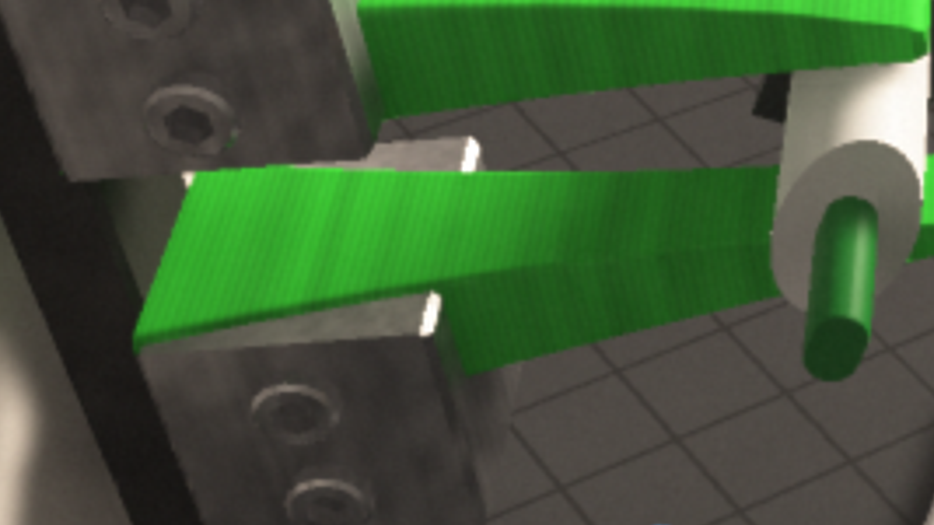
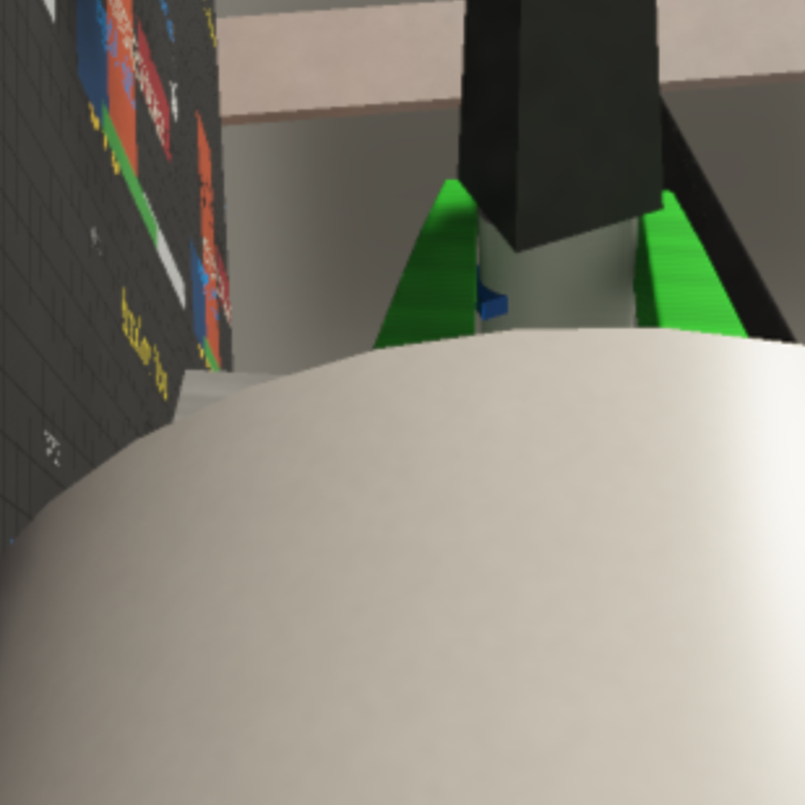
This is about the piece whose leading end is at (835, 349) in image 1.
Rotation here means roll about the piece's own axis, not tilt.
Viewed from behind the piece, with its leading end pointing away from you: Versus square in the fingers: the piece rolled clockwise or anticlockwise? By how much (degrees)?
25° anticlockwise
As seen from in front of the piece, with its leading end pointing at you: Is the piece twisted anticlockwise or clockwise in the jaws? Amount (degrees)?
25° clockwise
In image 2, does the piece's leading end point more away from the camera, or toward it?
Away
